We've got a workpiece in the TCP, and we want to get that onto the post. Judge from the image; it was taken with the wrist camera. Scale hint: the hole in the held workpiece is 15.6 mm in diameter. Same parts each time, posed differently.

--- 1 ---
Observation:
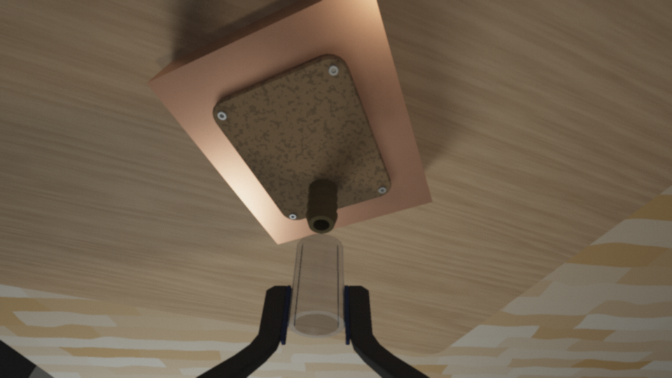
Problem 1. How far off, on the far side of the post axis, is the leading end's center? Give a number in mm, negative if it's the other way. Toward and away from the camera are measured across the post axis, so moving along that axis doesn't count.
0.0

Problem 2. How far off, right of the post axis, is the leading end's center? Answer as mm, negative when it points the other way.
-0.1

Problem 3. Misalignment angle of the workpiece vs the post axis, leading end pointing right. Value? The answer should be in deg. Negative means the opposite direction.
0

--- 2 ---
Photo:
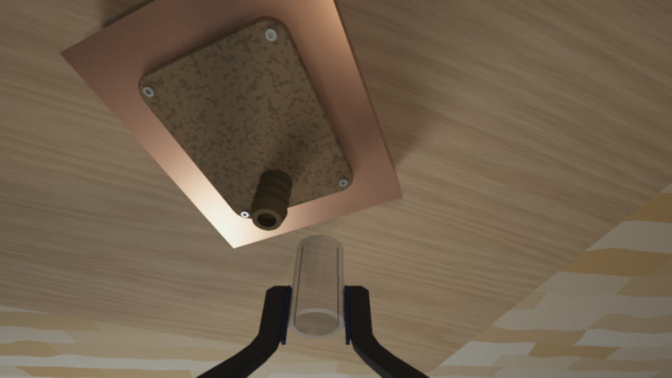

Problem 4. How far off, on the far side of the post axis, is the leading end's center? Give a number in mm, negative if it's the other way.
13.6

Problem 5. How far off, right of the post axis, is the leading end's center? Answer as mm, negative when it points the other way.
23.2

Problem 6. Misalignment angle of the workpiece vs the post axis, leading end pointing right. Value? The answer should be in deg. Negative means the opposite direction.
0

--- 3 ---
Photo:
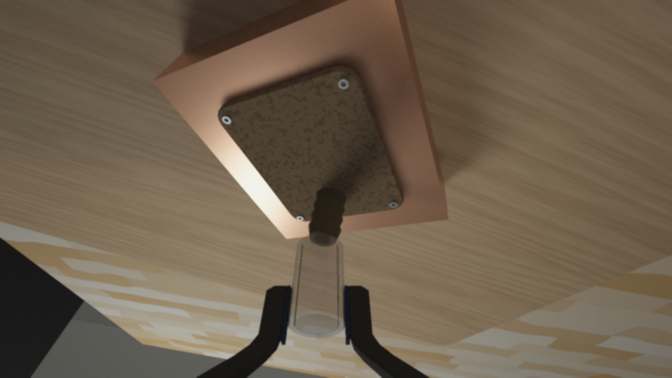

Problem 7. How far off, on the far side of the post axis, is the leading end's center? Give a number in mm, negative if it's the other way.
-1.8

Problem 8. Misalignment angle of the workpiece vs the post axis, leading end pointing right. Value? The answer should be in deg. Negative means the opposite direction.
-7

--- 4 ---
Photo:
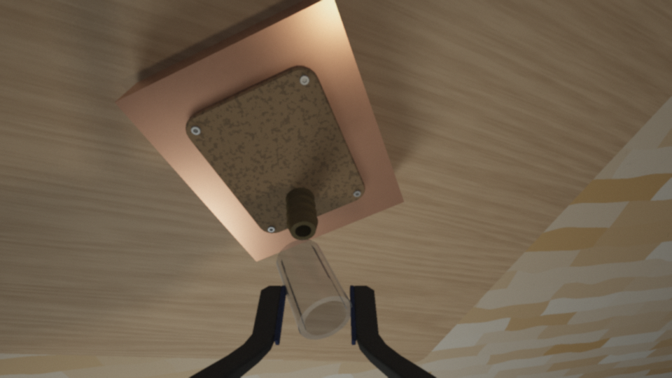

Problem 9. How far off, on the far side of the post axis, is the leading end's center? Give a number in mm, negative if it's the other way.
1.3

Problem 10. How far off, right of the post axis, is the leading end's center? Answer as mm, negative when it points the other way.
-2.8

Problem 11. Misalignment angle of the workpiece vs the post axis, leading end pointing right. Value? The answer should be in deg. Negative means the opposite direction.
-13
